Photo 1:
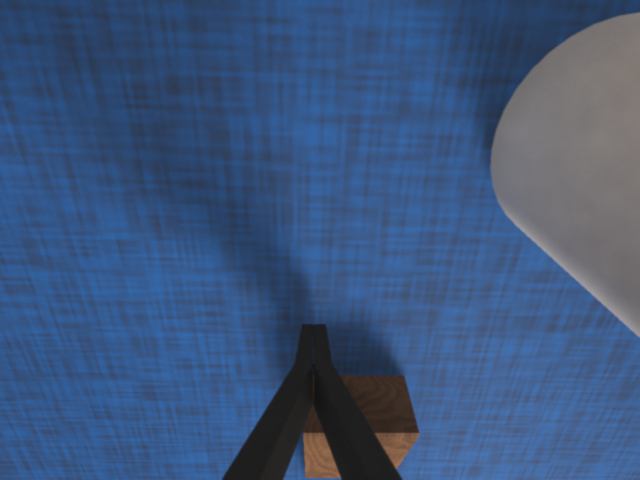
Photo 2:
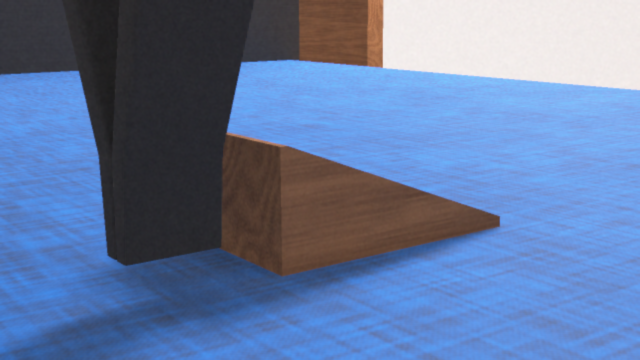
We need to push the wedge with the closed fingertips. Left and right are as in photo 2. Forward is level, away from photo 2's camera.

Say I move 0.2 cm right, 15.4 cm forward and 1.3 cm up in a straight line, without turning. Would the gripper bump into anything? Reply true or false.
true
